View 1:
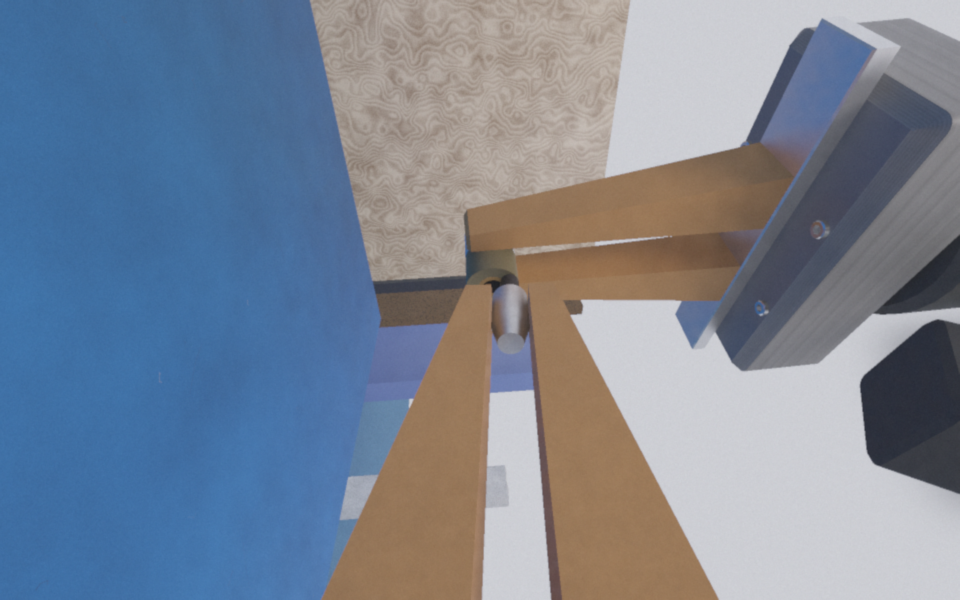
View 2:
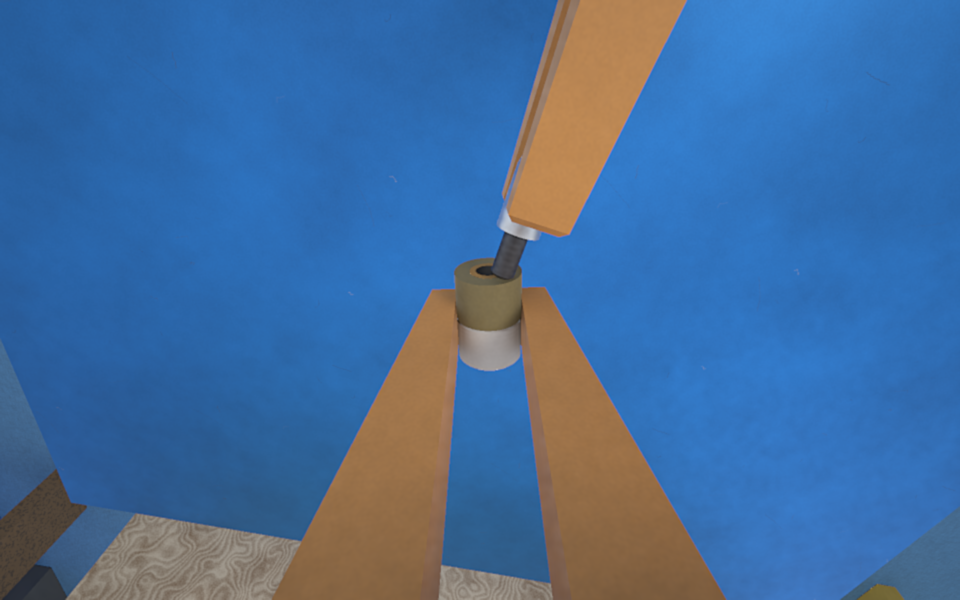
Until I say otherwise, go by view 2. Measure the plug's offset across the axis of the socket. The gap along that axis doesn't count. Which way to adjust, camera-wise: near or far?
Far.

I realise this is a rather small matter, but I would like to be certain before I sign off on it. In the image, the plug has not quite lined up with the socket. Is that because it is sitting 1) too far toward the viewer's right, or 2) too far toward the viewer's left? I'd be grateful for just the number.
1

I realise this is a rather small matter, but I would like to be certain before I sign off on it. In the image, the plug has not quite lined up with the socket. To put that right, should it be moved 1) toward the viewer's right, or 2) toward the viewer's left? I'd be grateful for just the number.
2

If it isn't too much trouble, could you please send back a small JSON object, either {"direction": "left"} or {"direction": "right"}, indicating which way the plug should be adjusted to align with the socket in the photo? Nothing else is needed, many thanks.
{"direction": "left"}

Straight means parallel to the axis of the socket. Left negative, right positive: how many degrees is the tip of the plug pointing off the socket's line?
-19.5°

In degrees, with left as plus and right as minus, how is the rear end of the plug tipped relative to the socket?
-19.5°

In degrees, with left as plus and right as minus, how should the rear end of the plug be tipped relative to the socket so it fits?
+19.5°

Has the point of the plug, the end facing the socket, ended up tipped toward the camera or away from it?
Toward the camera
